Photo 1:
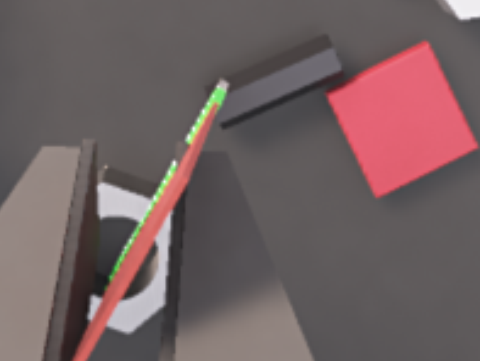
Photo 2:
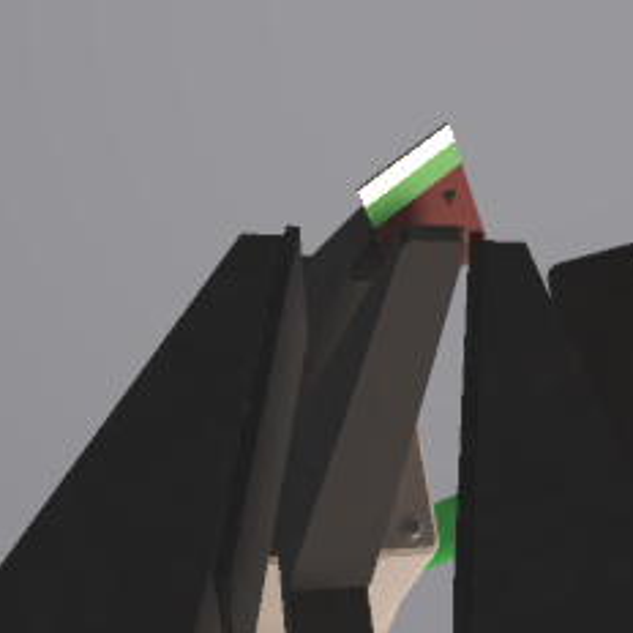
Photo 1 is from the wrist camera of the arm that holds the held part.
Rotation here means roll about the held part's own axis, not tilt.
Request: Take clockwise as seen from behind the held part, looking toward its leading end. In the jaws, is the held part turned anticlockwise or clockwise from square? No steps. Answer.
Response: Clockwise
